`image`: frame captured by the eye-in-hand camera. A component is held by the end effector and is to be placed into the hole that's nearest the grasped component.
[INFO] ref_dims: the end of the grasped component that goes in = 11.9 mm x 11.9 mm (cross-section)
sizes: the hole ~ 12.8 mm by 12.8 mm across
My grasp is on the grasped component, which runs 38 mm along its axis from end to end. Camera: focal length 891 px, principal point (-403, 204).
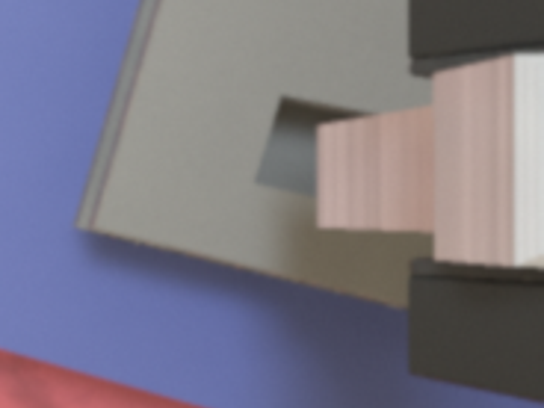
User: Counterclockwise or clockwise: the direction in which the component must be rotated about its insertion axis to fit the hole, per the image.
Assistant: clockwise
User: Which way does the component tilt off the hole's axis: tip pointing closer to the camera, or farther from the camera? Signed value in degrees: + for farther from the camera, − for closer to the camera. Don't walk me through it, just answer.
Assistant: 0
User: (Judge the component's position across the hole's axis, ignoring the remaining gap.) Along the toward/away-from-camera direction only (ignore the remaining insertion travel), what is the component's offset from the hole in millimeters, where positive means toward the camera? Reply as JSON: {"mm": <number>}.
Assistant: {"mm": 4.1}
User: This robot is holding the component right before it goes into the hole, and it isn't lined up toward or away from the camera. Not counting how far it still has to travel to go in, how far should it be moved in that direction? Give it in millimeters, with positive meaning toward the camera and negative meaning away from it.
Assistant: -4.1 mm
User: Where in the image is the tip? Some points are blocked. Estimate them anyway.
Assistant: (375, 176)
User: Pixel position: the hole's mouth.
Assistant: (319, 150)
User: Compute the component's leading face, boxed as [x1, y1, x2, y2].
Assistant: [321, 129, 431, 221]
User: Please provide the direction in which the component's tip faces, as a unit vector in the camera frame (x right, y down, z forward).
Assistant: [0.27, 0.01, 0.96]
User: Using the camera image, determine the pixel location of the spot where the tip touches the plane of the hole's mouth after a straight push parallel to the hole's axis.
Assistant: (287, 181)
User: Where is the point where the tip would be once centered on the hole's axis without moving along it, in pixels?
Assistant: (414, 138)
